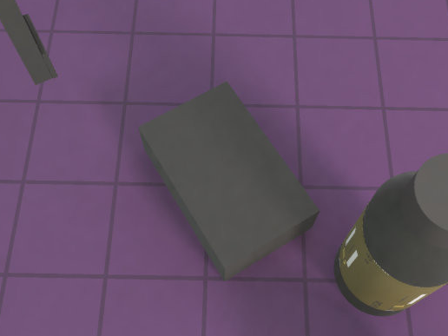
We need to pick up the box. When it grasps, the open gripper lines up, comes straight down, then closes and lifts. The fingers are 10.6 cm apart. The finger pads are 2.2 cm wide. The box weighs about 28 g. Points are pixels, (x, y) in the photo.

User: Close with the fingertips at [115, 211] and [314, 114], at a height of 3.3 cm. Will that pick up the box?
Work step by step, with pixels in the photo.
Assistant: Way in: clear.
Between the pads: nothing. They close 0.7 cm short of it.
Answer: No
